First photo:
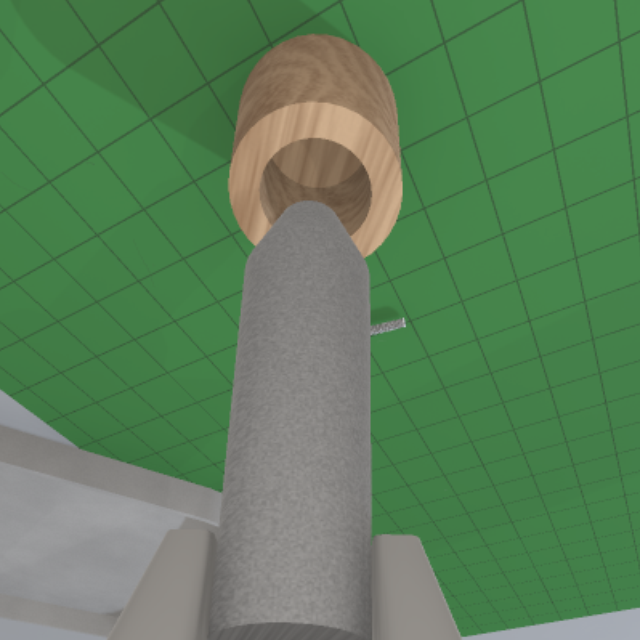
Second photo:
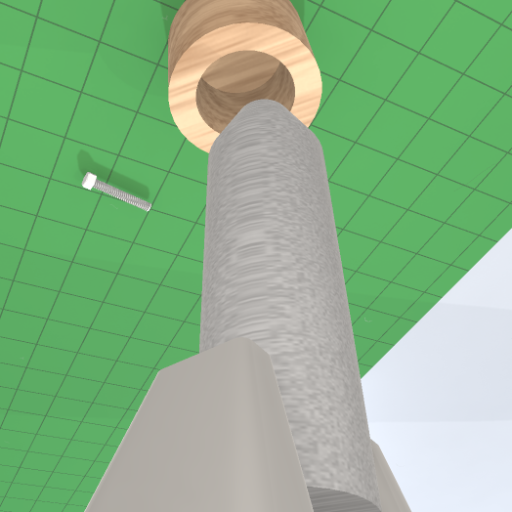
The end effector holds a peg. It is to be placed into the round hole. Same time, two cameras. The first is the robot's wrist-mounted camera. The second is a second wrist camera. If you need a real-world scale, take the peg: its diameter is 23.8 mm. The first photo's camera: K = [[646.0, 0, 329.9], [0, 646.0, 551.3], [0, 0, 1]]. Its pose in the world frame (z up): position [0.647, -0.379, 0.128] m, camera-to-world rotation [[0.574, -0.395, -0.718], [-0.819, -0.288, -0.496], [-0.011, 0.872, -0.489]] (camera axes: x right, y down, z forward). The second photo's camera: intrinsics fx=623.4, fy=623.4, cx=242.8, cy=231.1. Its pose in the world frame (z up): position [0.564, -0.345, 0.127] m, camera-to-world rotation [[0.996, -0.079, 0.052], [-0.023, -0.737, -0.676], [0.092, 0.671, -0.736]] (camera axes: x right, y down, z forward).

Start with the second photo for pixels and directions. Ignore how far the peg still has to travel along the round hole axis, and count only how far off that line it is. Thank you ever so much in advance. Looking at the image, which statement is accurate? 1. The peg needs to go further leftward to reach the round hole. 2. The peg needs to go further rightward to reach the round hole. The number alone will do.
1
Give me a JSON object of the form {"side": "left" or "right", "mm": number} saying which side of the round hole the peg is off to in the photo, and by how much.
{"side": "right", "mm": 3}
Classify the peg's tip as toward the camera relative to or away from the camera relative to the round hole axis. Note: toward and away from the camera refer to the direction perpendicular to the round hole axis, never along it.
toward
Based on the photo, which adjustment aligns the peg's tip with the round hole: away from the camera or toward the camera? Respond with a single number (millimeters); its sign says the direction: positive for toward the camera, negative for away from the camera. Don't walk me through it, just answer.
-2
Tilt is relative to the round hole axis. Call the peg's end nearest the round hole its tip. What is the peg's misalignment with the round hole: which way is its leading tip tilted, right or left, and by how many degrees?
Right, 5 degrees
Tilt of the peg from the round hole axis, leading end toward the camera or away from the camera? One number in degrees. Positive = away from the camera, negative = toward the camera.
-2
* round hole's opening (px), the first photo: (315, 196)
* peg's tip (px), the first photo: (309, 228)
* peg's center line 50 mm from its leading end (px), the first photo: (299, 439)
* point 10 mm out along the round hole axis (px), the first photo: (314, 225)
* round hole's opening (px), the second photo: (245, 96)
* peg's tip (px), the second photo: (263, 122)
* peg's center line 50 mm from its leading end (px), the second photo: (273, 299)
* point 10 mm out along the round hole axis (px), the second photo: (249, 118)
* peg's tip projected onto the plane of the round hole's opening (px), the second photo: (255, 86)
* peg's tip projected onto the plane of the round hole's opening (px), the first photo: (311, 180)
